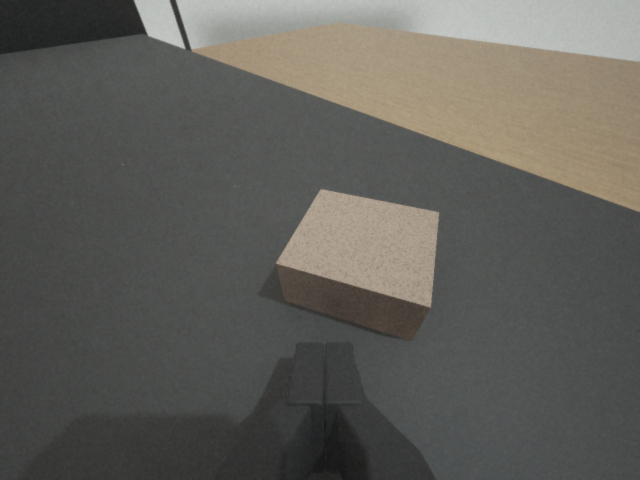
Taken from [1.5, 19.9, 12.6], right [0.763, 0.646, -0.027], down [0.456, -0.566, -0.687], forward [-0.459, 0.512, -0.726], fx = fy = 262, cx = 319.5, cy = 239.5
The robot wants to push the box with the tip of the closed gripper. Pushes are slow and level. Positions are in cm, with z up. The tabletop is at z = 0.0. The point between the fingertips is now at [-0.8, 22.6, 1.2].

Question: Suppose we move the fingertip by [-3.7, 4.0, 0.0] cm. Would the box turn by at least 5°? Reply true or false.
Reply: true
